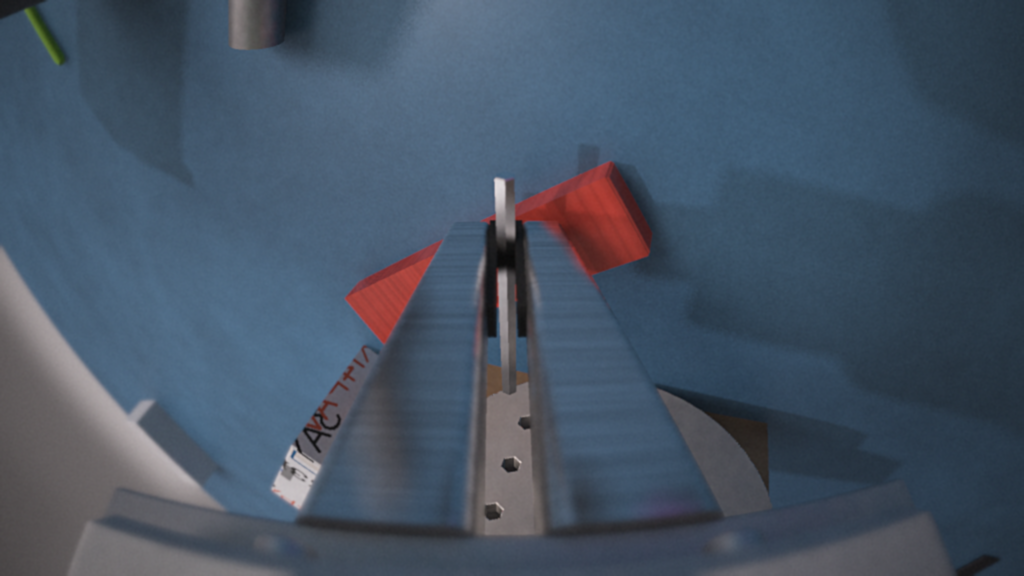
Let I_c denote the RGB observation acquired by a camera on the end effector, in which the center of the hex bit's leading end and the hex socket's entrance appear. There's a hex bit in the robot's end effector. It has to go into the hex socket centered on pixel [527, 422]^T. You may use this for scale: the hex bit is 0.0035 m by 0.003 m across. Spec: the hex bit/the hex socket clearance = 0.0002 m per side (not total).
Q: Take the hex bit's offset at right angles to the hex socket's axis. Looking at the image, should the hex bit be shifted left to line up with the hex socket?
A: No

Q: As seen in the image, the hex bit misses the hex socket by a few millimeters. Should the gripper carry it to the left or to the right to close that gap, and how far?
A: To the right, 4.1 mm

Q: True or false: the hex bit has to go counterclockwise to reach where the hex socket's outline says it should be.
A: False.

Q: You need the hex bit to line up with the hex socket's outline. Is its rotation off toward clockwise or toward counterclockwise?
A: It's off toward counterclockwise.

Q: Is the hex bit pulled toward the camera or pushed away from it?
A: pushed

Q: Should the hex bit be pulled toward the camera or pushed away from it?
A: pulled
